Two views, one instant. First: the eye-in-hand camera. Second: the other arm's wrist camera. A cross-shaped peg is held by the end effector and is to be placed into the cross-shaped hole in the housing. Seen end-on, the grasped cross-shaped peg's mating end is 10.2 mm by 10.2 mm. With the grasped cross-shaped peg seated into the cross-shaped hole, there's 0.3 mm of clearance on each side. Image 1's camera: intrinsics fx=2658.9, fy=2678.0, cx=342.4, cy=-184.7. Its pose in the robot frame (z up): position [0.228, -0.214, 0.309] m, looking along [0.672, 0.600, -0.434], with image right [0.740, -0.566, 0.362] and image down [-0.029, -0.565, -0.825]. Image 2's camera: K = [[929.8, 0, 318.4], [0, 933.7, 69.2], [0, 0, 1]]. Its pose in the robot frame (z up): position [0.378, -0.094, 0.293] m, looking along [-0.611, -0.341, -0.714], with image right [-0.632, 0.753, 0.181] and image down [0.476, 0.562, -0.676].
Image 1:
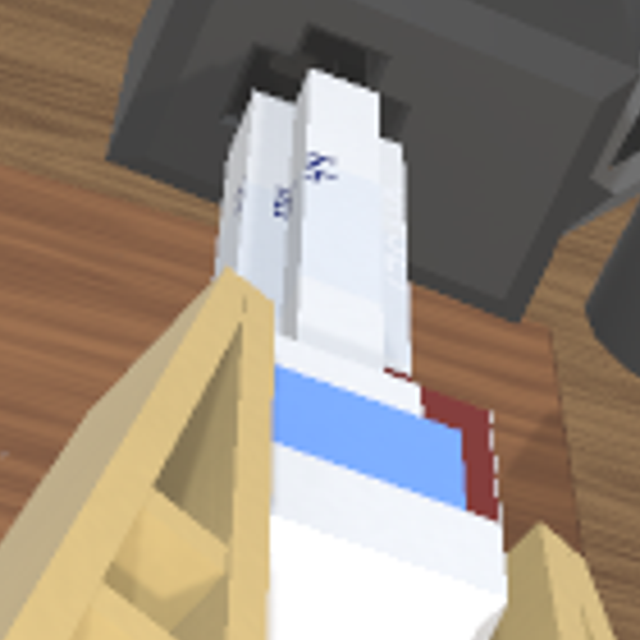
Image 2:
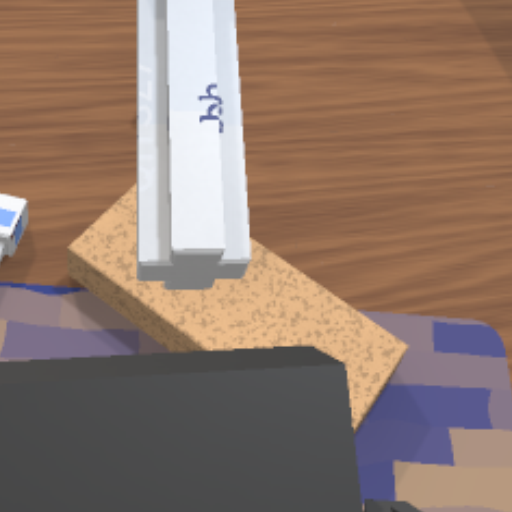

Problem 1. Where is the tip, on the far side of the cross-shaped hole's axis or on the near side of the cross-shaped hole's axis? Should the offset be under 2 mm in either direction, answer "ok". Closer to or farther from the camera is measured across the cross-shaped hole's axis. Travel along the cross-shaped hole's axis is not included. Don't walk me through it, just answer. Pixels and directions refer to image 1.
ok

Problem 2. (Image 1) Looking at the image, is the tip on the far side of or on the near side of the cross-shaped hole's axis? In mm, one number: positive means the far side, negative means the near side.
-1.4

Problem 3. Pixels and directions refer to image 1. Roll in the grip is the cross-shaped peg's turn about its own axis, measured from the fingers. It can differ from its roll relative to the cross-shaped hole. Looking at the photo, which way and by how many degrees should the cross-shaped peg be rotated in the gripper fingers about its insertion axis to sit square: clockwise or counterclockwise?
clockwise, 20°

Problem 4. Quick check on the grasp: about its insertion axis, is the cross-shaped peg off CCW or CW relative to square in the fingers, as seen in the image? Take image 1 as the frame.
CCW

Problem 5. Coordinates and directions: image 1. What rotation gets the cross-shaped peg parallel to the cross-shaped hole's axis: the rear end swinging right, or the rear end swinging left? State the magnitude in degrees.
0 deg
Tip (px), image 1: (315,148)
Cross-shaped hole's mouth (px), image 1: (315,113)
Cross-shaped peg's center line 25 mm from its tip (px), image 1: (308,328)
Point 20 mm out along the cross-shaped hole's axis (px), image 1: (309,240)
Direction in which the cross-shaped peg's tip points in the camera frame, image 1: [0.01, -0.28, 0.96]
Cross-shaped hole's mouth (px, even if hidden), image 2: (191,377)
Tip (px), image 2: (193,272)
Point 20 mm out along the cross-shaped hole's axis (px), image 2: (185,174)
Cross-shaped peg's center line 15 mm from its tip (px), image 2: (188,130)
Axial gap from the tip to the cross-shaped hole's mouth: 9.2 mm
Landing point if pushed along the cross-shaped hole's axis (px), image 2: (196,373)
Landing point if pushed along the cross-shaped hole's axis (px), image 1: (317,93)

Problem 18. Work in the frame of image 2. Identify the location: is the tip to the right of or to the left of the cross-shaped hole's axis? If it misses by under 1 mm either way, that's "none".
none

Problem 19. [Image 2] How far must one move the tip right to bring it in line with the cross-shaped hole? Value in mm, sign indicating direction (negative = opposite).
-0.5

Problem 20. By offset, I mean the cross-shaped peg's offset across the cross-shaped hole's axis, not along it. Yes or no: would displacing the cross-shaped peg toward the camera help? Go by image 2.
No

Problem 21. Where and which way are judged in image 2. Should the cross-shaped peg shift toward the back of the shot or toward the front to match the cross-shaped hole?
Toward the back
